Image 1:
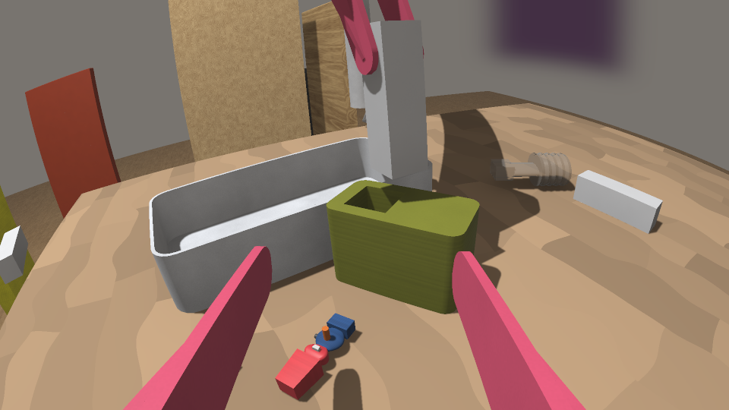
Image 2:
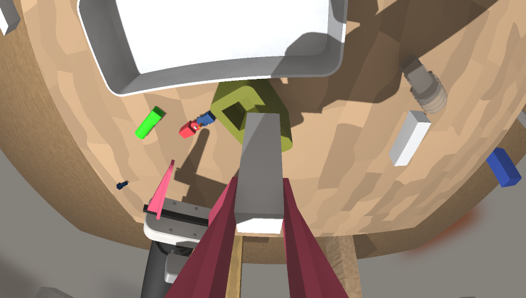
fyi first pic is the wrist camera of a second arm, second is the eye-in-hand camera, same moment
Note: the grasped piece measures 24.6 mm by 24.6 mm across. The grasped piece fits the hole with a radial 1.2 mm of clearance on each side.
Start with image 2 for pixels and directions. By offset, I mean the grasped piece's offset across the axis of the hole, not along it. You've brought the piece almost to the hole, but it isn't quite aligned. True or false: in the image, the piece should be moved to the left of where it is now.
True

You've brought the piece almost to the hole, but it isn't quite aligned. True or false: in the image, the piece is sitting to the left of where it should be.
False

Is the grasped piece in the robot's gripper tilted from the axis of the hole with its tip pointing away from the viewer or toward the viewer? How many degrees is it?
Away, 2°

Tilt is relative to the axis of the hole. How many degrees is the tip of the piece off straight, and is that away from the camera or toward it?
2°, away from the camera

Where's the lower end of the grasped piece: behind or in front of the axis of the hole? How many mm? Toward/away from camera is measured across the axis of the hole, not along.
In front, 1.9 mm

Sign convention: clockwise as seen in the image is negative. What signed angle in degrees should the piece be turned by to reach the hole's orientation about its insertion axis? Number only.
32

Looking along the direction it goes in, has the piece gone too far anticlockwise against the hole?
No
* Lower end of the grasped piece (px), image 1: (398, 168)
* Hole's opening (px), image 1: (375, 198)
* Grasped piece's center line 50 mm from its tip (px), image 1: (393, 83)
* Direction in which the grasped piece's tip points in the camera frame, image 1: [0.09, 0.90, 0.44]
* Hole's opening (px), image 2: (243, 115)
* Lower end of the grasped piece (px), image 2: (263, 125)
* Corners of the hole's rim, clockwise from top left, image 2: (221, 110), (247, 96), (264, 119), (239, 131)
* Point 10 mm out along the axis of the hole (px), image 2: (242, 122)
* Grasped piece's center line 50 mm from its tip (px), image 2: (260, 174)
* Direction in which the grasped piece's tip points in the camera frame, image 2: [0.03, -0.70, 0.72]
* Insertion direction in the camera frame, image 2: [0.01, -0.72, 0.69]
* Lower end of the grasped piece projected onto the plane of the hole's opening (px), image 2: (263, 114)
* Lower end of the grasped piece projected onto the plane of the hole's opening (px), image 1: (399, 190)
